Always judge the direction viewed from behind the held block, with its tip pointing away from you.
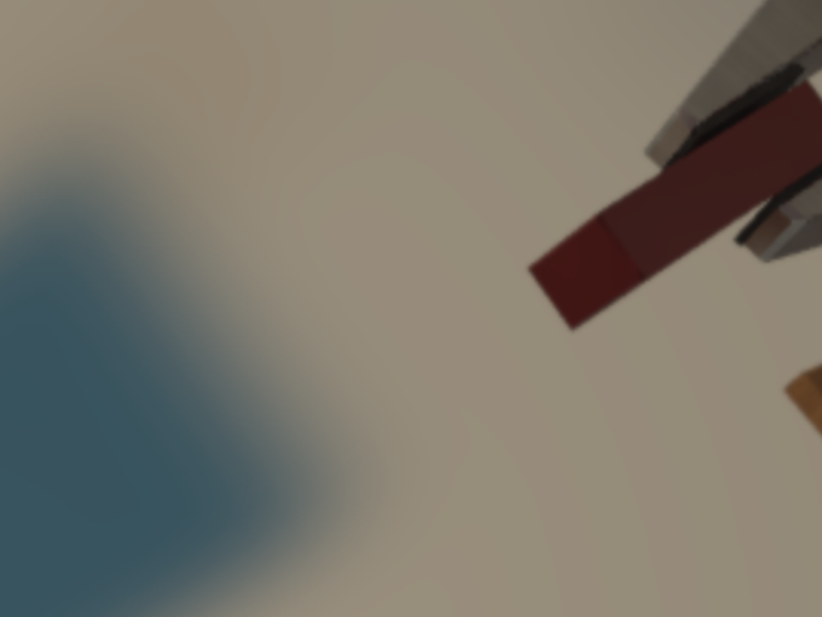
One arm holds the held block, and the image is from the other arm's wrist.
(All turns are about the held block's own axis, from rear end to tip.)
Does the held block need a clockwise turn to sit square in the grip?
yes
